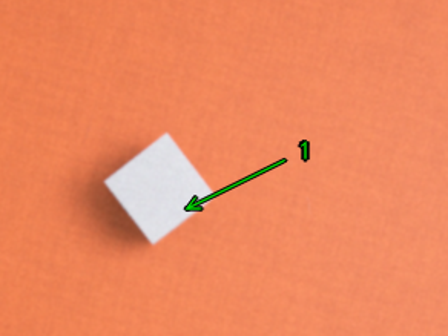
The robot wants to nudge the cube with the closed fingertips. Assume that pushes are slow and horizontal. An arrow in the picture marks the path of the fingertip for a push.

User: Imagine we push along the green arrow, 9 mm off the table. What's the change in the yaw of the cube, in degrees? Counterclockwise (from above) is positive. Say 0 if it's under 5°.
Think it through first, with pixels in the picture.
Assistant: The push goes from (284, 160) to (187, 208).
In the picture, it goes mostly left.
The center of mass is at (159, 192).
The push's line passes below the center of mass.
Pushing left, below the center of mass, turns it clockwise.
Answer: -37
